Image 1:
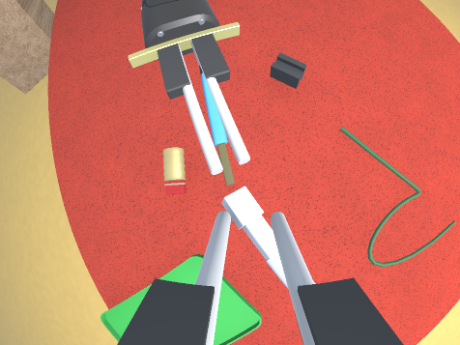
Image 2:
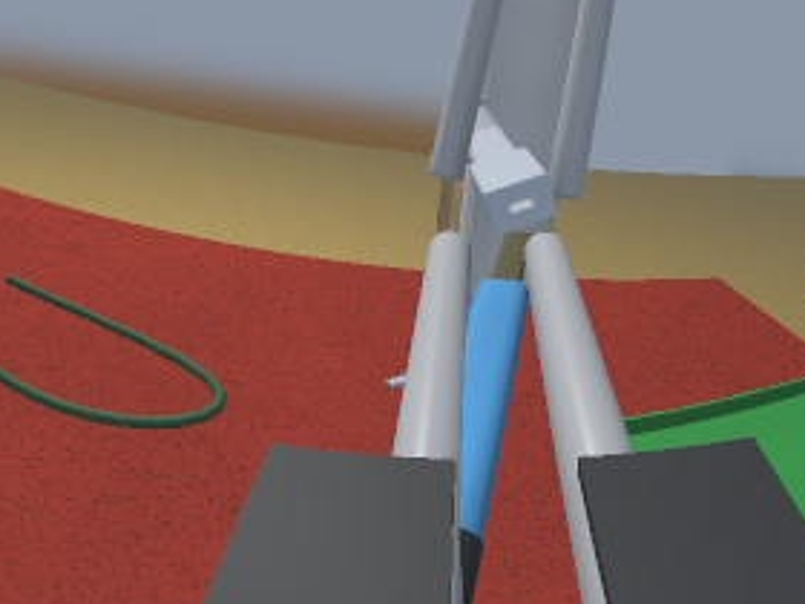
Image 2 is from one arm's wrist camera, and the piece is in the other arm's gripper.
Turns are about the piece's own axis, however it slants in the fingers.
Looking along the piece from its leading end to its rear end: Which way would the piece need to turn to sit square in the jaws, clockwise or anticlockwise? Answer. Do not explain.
Clockwise
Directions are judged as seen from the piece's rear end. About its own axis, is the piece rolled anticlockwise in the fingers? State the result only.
No
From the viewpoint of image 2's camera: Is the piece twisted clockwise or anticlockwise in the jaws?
Anticlockwise
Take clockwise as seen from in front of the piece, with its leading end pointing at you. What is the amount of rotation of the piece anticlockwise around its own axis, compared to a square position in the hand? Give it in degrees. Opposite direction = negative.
+16
